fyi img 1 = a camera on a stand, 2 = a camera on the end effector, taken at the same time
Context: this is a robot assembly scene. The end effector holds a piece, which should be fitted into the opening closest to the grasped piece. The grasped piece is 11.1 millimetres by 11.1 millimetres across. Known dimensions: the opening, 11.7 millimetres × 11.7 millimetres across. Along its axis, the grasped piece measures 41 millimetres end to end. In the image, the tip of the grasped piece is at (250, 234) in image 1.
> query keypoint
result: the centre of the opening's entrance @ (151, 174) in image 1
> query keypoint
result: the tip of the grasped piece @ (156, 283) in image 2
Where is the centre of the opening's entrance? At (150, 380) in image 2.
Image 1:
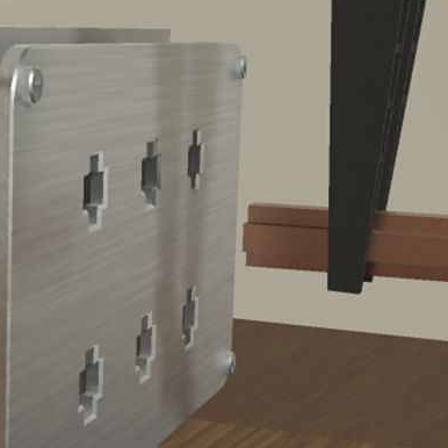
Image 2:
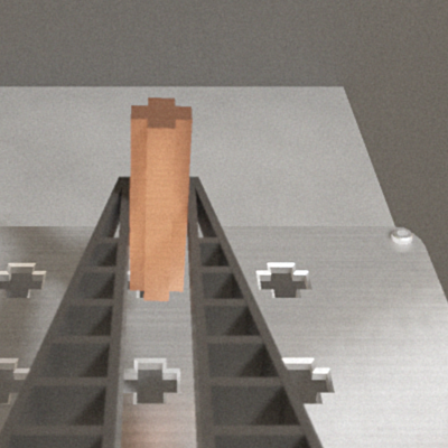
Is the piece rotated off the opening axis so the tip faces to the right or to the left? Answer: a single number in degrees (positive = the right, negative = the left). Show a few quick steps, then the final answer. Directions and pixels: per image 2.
Tip at (156, 283)
30 mm back along its center line: (159, 163)
If it were straight, that would be at (156, 163)
The difference has a component of 3.8 px to the right
At about 5.3 px/mm, that's 3.8 / 5.3 = 0.7 mm
Its rear end leans asin(0.7 / 30) = 1° that way, so its tip points to the left
Answer: -1
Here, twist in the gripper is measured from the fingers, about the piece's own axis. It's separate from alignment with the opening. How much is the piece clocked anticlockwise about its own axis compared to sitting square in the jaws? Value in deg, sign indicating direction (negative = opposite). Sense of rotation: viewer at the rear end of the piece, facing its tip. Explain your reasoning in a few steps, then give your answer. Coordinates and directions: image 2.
Across its tip, its midline runs from (130, 282) to (182, 283)
Square in the fingers, that would run from (130, 282) to (182, 283)
So it's rolled about 0°
Answer: 0
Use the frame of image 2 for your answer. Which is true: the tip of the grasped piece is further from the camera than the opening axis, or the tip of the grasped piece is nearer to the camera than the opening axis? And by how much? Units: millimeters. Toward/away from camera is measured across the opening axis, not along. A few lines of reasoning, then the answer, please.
Image 2: tip at (156, 283), opening at (150, 380)
Image 1: tip at (250, 234), opening at (151, 174)
Let g be the gap along the axis, d the offset away from image 2's camera, and s the offset to the right in image 2
s ≈ 1.4 mm
In image 2 it looks 20.1 mm out along the axis: 0.67 g + 0.74 d = 20.1
In image 1 it looks 18.5 mm out along the axis: 0.96 g + 0.03 d - 0.27 s = 18.5
Solving: g = 19.4 mm, d = 9.6 mm
Answer: 9.6 mm further
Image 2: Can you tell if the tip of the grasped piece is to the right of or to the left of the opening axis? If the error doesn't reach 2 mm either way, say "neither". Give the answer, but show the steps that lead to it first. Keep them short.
Tip at (156, 283), opening at (150, 380)
Gap along the axis ≈ 19.4 mm
Pushed straight in, it lands at (156, 348)
Its miss has a component of 6.6 px to the right
Scale that way ≈ 4.56 px/mm
Offset = 6.6 / 4.56 = 1.4 mm
Answer: neither
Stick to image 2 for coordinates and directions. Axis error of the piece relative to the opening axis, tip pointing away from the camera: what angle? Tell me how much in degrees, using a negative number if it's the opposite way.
0
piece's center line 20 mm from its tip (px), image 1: (360, 241)
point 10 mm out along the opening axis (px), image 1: (203, 177)
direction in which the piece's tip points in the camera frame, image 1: [-0.95, -0.08, 0.31]
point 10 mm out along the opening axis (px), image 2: (149, 347)
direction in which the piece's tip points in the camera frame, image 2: [-0.02, 0.80, 0.60]
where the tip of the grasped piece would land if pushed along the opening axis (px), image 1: (147, 227)
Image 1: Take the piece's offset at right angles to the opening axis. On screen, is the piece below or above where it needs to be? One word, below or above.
below
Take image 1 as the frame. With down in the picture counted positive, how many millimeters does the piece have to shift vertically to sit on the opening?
-9.7 mm
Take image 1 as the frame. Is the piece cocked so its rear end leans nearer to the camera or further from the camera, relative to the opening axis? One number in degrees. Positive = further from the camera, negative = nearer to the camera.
-1
